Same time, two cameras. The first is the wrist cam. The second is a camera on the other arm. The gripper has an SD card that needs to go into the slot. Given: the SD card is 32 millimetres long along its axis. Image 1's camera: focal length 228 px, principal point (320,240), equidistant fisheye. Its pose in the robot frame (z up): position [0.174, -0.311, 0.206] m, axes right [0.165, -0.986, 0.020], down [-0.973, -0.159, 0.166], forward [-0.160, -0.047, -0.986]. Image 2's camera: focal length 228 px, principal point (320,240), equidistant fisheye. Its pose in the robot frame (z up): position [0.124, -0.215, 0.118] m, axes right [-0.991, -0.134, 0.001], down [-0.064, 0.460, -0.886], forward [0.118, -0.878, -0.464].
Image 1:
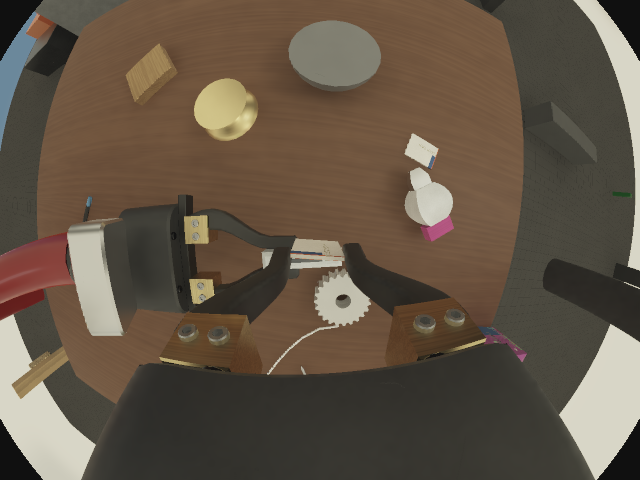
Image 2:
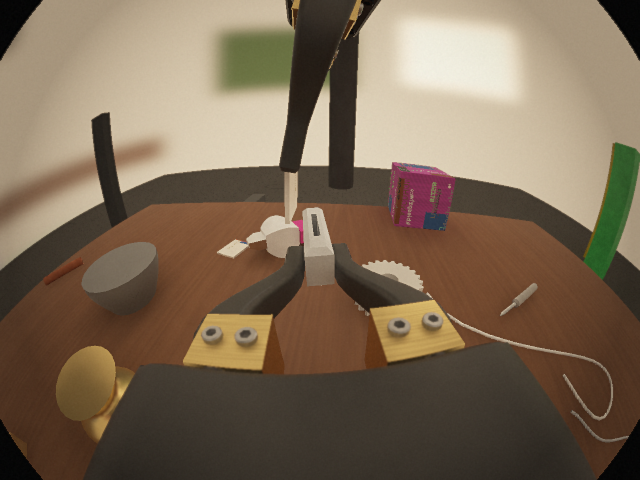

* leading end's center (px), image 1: (316,241)
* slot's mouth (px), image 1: (301,260)
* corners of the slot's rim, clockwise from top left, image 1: (280,259), (322,257), (322,261), (280,263)
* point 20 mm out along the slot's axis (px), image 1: (299,268)
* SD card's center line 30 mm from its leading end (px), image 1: (317,256)
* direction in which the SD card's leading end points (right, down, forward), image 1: [-0.03, -0.21, 0.98]
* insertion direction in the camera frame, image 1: [-0.02, -0.12, 0.99]
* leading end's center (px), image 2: (291,214)
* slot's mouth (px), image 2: (315,223)
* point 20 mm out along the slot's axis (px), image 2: (312,180)
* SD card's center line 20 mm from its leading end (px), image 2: (291,173)
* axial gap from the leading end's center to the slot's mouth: 0.0017 m
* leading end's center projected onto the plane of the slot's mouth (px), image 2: (292,217)
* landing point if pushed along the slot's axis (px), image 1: (316,241)
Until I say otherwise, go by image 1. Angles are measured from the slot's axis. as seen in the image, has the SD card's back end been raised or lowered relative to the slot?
it's been lowered.
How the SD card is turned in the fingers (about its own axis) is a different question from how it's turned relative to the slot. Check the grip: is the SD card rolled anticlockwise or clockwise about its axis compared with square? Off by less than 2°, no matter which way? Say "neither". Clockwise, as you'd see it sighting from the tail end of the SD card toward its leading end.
clockwise
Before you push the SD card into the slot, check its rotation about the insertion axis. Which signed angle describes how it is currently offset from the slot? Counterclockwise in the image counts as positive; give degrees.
-7°
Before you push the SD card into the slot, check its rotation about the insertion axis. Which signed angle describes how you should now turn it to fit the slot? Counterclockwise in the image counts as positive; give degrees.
+7°
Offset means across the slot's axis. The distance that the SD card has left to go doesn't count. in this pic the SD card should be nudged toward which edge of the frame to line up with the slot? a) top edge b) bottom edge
b
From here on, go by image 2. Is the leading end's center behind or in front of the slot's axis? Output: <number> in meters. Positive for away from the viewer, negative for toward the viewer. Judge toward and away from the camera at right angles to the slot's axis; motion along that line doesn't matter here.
0.0096
